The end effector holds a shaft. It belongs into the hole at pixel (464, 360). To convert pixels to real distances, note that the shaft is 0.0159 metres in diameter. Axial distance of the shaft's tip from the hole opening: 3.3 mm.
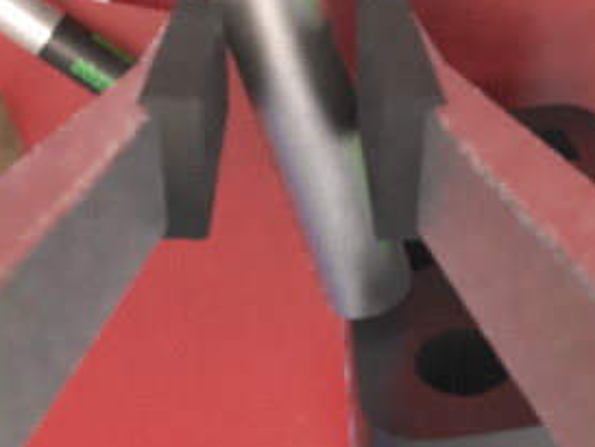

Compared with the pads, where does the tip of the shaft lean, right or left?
right

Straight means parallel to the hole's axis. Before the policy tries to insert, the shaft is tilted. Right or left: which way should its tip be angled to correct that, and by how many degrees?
Left, 13 degrees

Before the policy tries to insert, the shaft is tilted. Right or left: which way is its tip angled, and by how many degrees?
Right, 13 degrees

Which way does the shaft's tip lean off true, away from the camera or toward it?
Away

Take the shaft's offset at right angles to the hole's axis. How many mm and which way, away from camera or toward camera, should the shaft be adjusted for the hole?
15.6 mm toward the camera.

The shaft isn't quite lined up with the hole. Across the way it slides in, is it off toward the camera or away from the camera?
away

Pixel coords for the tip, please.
[366, 286]

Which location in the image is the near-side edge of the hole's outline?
[466, 396]

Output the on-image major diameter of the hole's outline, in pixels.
101 px

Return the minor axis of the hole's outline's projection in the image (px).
69 px

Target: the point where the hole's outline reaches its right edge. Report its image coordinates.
[514, 358]

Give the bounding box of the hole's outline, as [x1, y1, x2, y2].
[413, 327, 514, 396]

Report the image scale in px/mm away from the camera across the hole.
4.2

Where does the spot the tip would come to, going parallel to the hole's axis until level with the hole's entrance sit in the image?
[367, 300]

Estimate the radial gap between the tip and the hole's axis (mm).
22.7 mm
